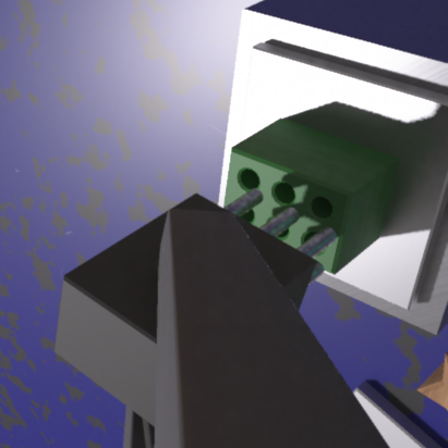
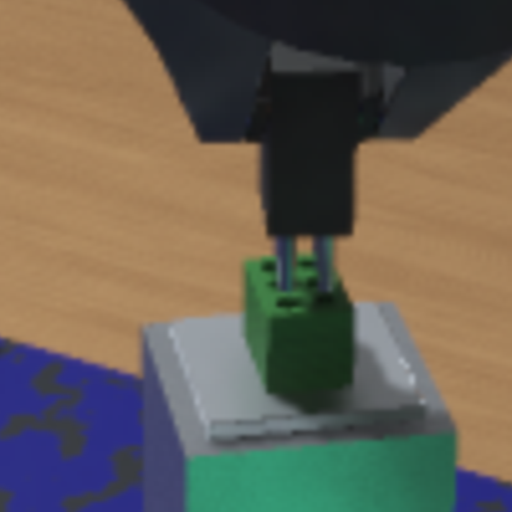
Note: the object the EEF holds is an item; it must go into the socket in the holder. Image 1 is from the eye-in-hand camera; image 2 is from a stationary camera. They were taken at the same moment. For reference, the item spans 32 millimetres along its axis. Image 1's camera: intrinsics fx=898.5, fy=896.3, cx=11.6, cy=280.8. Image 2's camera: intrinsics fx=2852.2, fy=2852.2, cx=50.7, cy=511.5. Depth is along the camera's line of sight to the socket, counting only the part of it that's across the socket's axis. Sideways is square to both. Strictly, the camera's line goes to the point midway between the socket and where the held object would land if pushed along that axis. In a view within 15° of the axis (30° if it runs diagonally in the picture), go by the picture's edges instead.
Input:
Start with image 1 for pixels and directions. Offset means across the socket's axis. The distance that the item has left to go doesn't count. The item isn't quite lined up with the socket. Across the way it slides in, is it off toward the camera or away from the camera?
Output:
toward
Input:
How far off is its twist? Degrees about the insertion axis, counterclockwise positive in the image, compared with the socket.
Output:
-7
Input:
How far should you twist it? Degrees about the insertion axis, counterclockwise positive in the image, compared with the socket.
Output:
+7
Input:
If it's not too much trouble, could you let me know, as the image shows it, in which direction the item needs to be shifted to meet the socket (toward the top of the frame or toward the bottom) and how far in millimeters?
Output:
Toward the top of the frame, 2 mm
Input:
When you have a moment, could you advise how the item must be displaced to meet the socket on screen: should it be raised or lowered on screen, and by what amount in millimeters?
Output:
Raised, 2 mm
